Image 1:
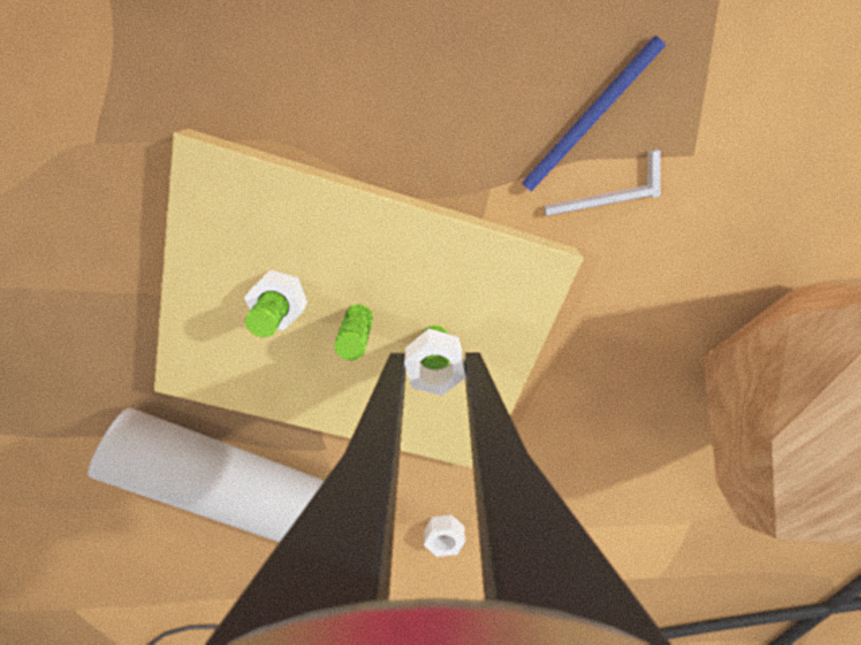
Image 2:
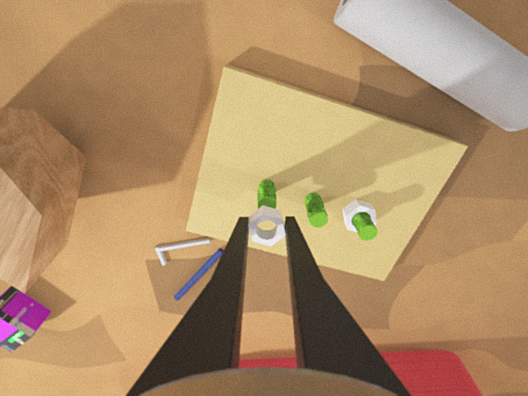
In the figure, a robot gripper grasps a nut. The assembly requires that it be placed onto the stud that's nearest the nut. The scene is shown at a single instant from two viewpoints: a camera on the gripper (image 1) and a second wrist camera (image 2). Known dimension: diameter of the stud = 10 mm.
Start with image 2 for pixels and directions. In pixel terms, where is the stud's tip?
(266, 205)

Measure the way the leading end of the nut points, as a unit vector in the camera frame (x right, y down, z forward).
[0.00, -0.45, 0.89]

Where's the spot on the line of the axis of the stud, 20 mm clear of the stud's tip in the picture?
(267, 227)

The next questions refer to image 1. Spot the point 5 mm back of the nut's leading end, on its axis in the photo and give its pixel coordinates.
(435, 363)

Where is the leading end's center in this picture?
(435, 355)

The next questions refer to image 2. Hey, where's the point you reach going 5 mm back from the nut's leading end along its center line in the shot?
(266, 226)

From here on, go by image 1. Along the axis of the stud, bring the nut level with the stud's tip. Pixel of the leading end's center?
(435, 350)

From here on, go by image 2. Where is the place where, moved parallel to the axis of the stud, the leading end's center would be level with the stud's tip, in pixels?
(266, 218)

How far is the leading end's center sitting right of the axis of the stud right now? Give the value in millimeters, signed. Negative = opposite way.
-0.1

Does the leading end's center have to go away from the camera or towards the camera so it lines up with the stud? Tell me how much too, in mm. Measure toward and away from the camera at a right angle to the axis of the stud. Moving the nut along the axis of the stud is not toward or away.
Towards, 7.2 mm

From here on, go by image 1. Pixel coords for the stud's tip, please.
(435, 370)

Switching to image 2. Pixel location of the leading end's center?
(266, 221)

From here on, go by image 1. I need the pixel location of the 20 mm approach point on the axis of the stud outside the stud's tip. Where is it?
(435, 408)

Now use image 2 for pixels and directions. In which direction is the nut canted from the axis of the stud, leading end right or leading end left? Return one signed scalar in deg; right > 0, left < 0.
0.0
